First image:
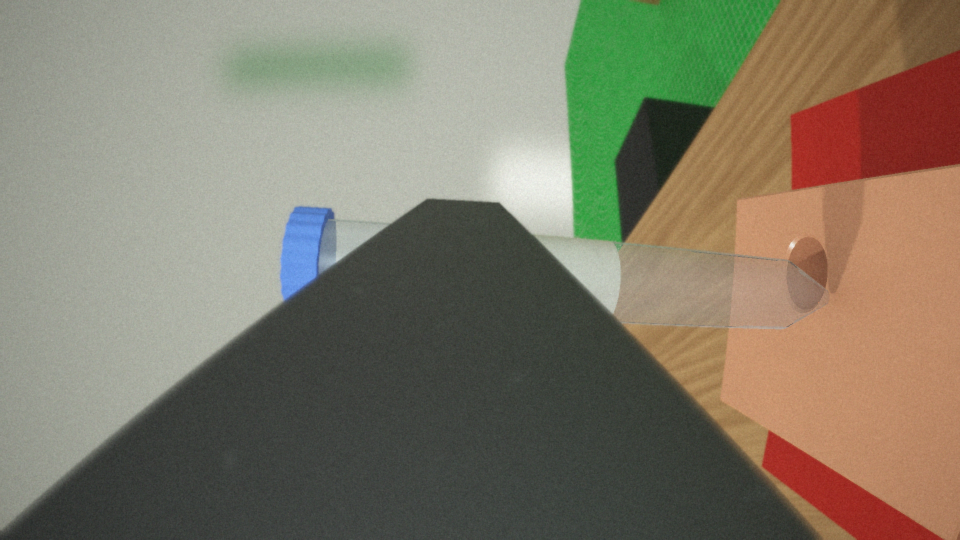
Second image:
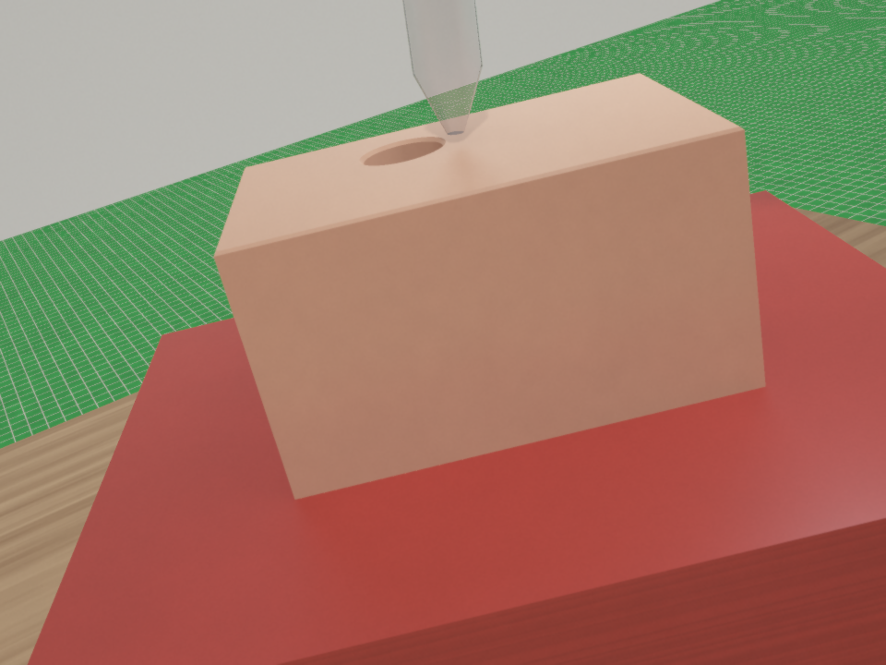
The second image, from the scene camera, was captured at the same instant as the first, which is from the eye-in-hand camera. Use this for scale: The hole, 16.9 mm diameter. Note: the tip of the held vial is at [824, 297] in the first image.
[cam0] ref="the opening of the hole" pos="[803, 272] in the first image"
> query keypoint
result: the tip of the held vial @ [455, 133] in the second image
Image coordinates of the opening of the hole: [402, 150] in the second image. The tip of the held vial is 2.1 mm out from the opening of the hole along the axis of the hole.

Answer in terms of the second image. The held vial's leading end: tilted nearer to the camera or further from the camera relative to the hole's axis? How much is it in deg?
nearer, 1°
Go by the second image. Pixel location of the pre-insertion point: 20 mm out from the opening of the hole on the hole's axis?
[379, 53]
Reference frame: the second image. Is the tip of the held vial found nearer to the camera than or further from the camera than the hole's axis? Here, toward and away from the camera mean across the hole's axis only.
nearer
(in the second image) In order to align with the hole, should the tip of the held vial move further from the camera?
yes
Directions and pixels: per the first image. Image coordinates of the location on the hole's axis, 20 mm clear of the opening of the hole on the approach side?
[732, 268]
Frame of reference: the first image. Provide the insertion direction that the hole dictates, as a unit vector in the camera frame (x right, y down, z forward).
[1.00, 0.05, 0.03]
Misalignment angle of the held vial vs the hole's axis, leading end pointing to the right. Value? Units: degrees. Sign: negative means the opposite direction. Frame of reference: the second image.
-5
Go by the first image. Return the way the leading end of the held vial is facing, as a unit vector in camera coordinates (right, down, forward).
[0.99, 0.07, 0.11]
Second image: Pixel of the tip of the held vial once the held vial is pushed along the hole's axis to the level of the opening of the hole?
[457, 143]
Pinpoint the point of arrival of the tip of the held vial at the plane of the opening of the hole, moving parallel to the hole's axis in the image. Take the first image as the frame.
[831, 297]
